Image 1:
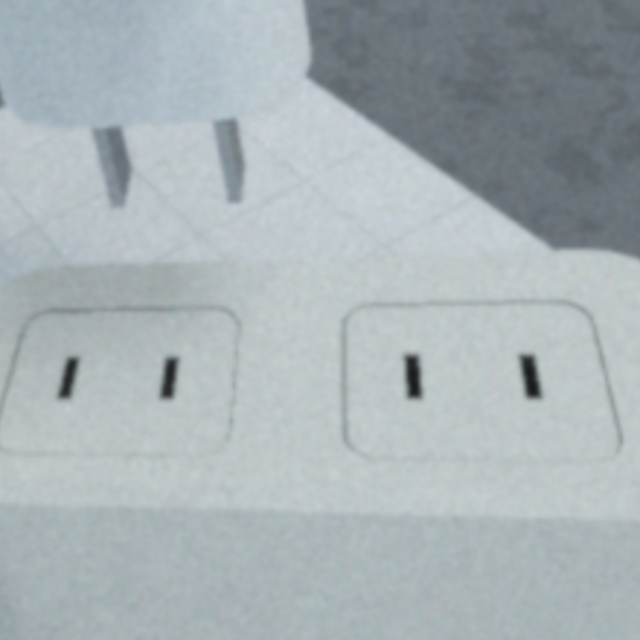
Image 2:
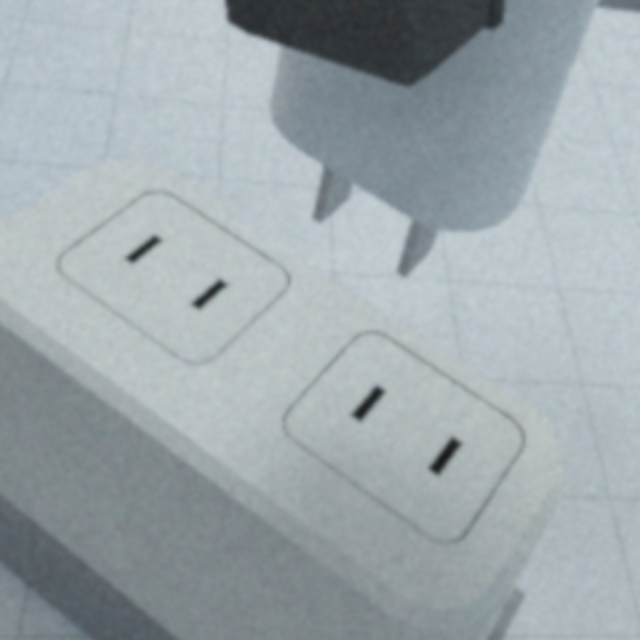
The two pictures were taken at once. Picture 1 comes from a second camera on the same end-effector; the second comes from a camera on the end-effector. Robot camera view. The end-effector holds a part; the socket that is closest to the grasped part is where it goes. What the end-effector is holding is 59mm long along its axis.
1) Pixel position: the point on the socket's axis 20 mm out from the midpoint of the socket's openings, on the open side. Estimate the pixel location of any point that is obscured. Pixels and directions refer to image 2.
(439, 336)

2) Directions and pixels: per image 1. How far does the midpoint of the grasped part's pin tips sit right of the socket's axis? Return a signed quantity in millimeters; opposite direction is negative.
12.0

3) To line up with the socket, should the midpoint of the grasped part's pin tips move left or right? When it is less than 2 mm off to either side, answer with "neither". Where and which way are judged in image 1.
left

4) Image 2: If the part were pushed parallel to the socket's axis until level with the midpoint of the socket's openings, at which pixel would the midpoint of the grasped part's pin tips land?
(332, 378)

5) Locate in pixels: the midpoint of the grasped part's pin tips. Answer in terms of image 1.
(179, 188)

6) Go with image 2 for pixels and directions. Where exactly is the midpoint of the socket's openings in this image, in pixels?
(406, 429)

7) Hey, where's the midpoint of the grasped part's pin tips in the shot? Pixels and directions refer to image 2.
(371, 236)

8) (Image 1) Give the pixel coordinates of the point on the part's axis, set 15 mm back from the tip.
(154, 76)

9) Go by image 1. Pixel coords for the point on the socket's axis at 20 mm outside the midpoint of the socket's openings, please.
(85, 254)

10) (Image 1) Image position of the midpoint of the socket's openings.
(118, 377)

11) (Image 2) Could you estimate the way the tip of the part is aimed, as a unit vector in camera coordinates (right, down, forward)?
[-0.22, 0.77, 0.59]

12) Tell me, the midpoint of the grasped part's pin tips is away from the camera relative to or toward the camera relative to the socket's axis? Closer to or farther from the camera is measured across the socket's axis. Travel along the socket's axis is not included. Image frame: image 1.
toward

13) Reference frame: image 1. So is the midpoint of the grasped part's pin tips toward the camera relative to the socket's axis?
yes

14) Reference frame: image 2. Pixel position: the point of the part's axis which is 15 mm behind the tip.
(395, 148)

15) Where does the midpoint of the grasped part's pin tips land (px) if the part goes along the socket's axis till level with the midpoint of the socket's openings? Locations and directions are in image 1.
(220, 377)

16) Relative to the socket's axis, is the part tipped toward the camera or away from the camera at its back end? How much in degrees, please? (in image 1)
0°

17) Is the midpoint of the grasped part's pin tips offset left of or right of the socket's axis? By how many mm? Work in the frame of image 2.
11.8 mm left

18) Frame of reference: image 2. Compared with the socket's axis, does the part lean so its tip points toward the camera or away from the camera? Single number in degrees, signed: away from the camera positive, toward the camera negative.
0
